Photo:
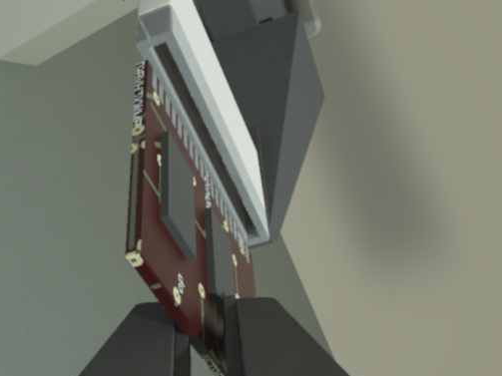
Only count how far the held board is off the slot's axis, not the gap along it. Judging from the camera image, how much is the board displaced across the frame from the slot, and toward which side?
1.7 mm toward the left

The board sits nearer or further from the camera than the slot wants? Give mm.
Nearer, 1.9 mm.

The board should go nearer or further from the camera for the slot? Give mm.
Further, 1.9 mm.

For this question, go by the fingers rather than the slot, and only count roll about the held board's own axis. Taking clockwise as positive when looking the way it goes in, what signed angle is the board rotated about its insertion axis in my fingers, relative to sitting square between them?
-20°

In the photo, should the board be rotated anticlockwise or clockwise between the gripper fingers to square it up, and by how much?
It should be rotated 20° clockwise between the fingers.
